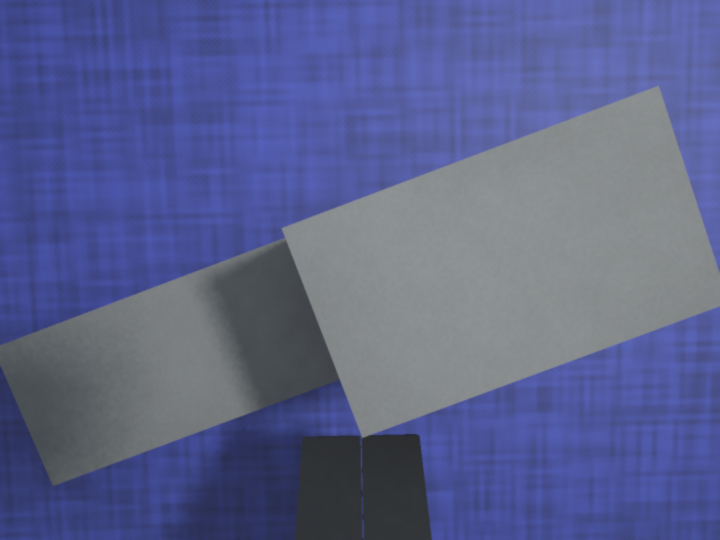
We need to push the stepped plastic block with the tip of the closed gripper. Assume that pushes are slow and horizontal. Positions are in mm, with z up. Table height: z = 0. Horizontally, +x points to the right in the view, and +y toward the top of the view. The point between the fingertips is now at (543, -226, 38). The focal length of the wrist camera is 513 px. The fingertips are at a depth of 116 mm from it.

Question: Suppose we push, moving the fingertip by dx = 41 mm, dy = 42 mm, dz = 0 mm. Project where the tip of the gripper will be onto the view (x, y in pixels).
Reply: (549, 276)

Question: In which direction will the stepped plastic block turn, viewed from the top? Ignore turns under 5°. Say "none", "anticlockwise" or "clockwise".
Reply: anticlockwise

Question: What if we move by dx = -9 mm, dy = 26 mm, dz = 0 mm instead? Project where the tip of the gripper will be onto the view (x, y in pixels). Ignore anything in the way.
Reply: (319, 349)

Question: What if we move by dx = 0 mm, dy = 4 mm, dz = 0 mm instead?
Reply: (361, 444)
